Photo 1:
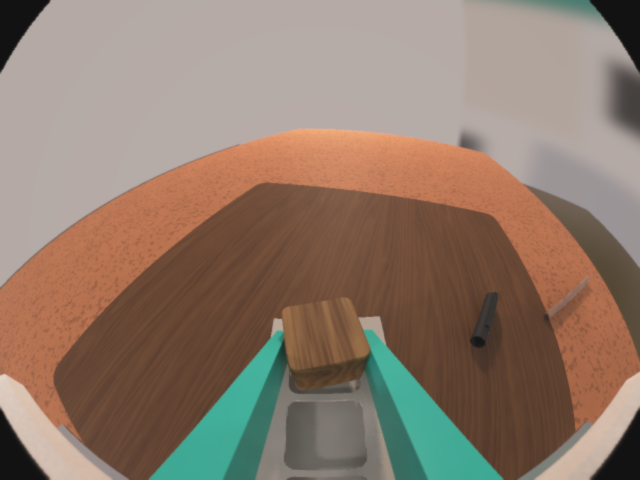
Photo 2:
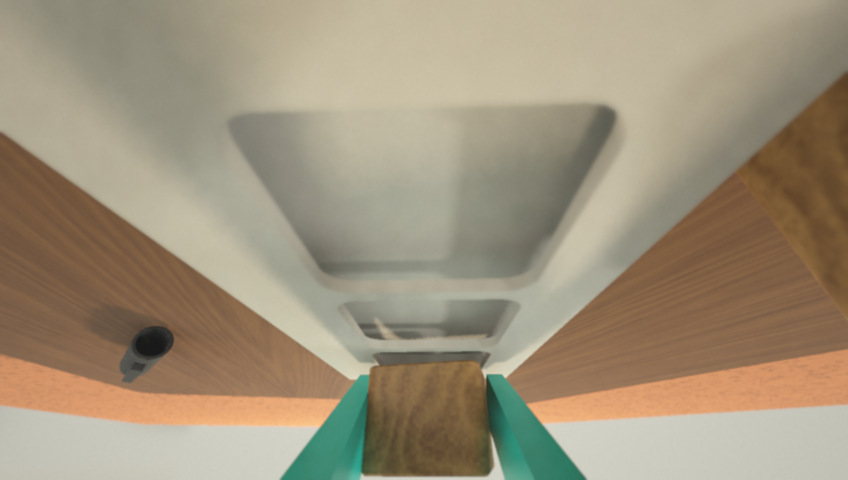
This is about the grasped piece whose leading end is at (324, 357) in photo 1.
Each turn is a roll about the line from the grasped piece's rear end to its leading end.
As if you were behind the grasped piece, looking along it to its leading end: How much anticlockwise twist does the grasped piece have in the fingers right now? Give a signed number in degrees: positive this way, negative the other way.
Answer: 12
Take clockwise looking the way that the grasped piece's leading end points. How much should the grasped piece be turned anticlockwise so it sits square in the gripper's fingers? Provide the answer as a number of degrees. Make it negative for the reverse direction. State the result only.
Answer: -12
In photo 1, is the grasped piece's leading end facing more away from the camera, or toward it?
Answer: away
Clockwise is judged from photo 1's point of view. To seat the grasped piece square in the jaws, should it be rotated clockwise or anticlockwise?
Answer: clockwise
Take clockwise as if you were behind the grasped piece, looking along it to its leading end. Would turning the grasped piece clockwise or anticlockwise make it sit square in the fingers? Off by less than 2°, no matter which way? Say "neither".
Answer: clockwise
